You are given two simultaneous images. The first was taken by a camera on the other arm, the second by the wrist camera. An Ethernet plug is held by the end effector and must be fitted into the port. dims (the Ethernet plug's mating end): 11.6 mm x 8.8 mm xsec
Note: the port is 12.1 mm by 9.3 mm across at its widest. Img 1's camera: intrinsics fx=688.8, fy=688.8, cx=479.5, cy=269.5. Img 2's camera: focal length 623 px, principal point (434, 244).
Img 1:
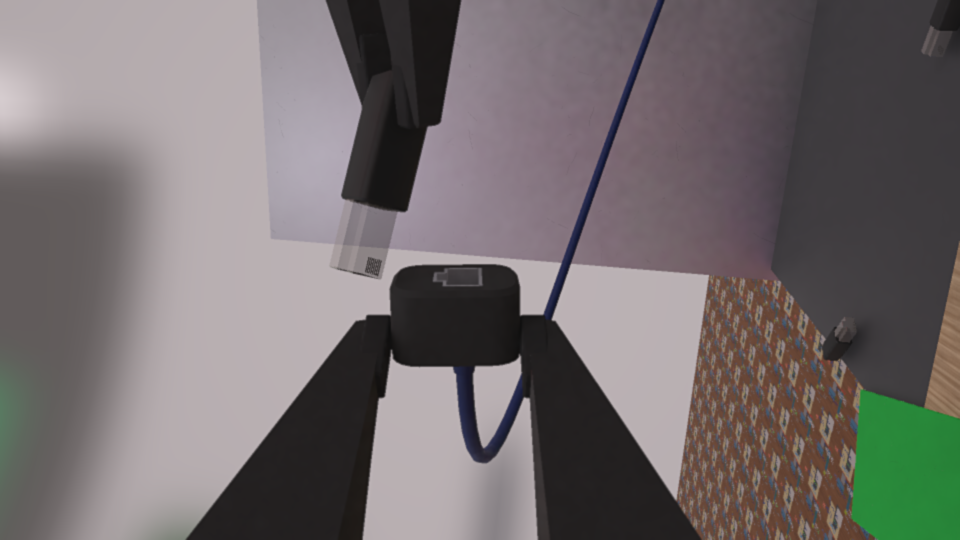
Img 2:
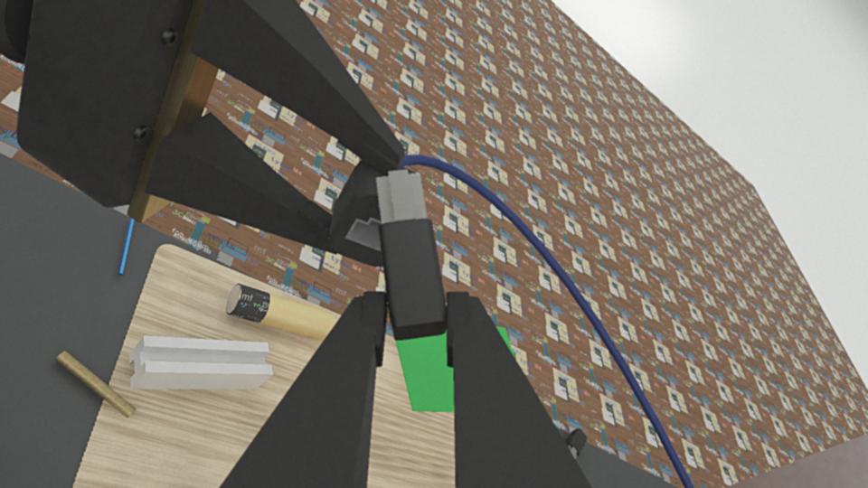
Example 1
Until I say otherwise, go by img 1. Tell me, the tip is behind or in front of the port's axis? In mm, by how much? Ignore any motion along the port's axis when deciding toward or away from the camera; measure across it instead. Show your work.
Img 1: tip at (356, 273), port at (462, 276)
Img 2: tip at (398, 181), port at (371, 236)
Let g be the gap along the axis, d the offset away from img 1's camera, and s the offset to the right in img 1
s ≈ -22.9 mm
In img 1 it looks 1.1 mm out along the axis: 0.96 g + 0.29 d + 0.02 s = 1.1
In img 2 it looks 5.9 mm across the axis (right is positive): 0.96 d - 0.29 s = 5.9
Solving: g = 1.9 mm, d = -0.8 mm
So: In front, 0.8 mm
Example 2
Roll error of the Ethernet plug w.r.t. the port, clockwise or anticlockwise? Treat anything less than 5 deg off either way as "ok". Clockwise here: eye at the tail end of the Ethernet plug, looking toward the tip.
Anticlockwise
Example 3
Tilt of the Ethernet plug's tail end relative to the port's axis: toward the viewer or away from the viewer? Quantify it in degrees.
Away, 15 deg
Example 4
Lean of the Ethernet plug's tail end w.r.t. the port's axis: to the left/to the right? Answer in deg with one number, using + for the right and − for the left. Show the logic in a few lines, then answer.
Tip at (356, 273)
30 mm back along its center line: (389, 137)
If it were straight, that would be at (348, 131)
The difference has a component of 38.9 px to the right
At about 4.83 px/mm, that's 38.9 / 4.83 = 8.1 mm
Its tail end leans asin(8.1 / 30) = 16° that way, so its tip points to the left
So: 16
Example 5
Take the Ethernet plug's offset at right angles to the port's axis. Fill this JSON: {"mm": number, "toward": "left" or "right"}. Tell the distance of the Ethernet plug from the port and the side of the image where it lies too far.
{"mm": 22.9, "toward": "left"}
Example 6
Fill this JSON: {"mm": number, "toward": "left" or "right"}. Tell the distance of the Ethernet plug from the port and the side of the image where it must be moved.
{"mm": 22.9, "toward": "right"}
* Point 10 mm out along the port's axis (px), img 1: (462, 232)
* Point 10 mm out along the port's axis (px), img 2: (369, 259)
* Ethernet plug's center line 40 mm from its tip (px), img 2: (418, 321)
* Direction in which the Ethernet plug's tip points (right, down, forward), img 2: [-0.15, -0.88, 0.45]
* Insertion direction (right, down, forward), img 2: [-0.02, -0.68, 0.74]
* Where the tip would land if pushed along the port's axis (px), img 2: (398, 177)
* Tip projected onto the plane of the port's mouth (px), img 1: (357, 281)
